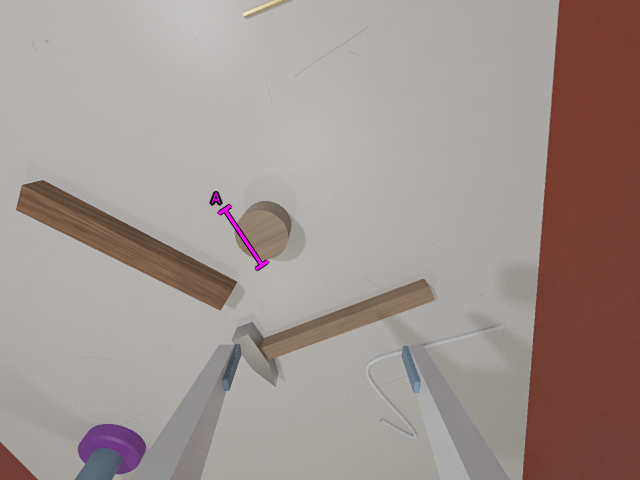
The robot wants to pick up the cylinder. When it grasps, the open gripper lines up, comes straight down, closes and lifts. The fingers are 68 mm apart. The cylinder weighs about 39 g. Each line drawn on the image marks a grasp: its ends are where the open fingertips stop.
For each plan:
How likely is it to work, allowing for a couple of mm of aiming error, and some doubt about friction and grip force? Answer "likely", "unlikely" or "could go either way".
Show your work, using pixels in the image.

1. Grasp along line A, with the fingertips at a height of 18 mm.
Open fingertips: (224, 209) and (261, 265)
Way in: clear.
The fingers overlap it by 13 mm from their tips.
They only catch its edge, so the first finger pushes it aside.
Answer: unlikely
